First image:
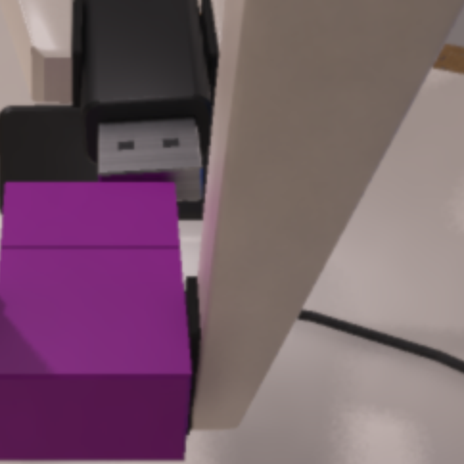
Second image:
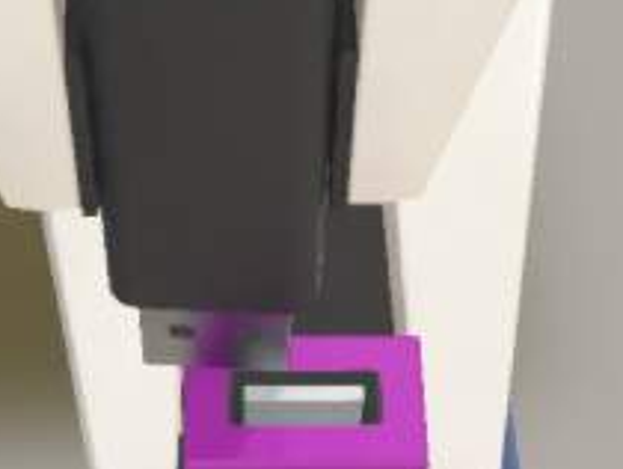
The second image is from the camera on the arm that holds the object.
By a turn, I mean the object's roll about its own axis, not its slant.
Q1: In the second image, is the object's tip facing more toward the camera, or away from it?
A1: away
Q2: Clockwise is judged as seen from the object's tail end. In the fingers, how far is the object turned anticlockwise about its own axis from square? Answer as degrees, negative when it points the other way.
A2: -5
